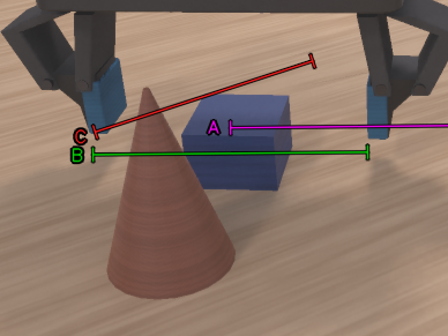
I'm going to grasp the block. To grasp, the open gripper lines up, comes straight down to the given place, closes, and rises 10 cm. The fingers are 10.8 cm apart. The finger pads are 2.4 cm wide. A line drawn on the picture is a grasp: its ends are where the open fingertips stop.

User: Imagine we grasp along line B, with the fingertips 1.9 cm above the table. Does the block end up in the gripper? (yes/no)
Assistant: yes
